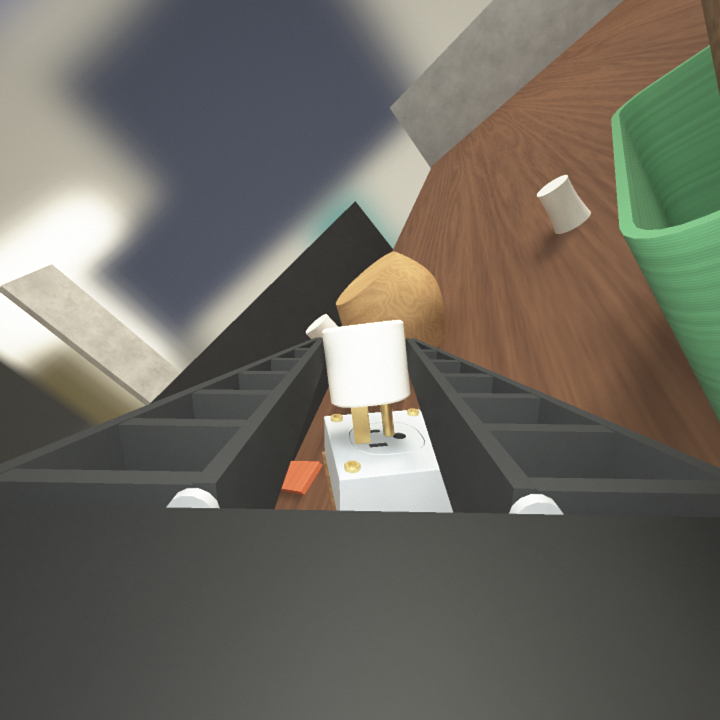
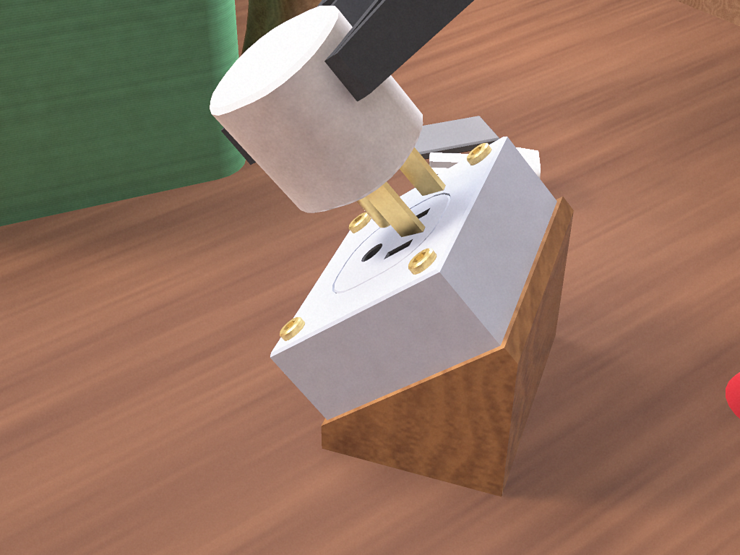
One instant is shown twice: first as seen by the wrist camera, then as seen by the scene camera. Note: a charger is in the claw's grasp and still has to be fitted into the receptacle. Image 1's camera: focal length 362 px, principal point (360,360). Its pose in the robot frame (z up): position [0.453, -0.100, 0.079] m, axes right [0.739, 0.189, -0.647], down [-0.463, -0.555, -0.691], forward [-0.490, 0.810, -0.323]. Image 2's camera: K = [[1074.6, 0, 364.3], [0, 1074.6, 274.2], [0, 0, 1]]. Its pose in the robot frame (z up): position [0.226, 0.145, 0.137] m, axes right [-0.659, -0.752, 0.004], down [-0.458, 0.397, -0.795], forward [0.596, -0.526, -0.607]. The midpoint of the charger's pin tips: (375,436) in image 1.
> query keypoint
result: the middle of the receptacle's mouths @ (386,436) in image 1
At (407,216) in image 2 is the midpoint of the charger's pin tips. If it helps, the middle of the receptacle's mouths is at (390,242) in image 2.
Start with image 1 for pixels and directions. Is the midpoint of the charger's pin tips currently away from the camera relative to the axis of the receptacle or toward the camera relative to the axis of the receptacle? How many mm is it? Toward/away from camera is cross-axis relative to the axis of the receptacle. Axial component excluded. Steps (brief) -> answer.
Image 1: leading end at (375,436), receptacle at (386,436)
Image 2: leading end at (407,216), receptacle at (390,242)
Let g be the gap along the axis, d the offset away from image 1's camera, and s the offset to the right in image 1
s ≈ -4.6 mm
In image 1 it looks -0.2 mm out along the axis: 0.89 g + 0.46 d + 0.01 s = -0.2
In image 2 it looks 6.5 mm across the axis (right is positive): -0.78 d - 0.62 s = 6.5
Solving: g = 2.2 mm, d = -4.7 mm
Final answer: toward, 4.7 mm

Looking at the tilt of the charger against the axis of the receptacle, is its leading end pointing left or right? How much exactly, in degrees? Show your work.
Leading end at (375,436)
30 mm back along its center line: (367,366)
If it were straight, that would be at (377,368)
The difference has a component of 10.2 px left
At about 2.46 px/mm, that's 10.2 / 2.46 = 4.1 mm
Its rear end leans asin(4.1 / 30) = 8° that way, so its leading end points right
Final answer: right, 8°

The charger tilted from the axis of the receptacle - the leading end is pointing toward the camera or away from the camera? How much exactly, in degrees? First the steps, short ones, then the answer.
Leading end at (375,436)
30 mm back along its center line: (367,366)
If it were straight, that would be at (377,368)
The difference has a component of 3.0 px away from the camera
At about 0.7 px/mm, that's 3.0 / 0.7 = 4.3 mm
Its rear end leans asin(4.3 / 30) = 8° that way, so its leading end points toward the camera
Final answer: toward, 8°

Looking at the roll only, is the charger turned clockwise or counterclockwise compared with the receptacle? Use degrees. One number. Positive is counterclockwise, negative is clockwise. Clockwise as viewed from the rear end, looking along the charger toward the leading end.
-12
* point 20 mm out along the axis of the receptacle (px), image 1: (387,393)
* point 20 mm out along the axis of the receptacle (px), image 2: (333,174)
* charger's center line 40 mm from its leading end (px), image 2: (293,83)
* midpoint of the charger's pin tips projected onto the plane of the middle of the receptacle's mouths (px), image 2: (413,224)
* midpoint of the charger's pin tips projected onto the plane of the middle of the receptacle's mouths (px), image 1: (375,441)
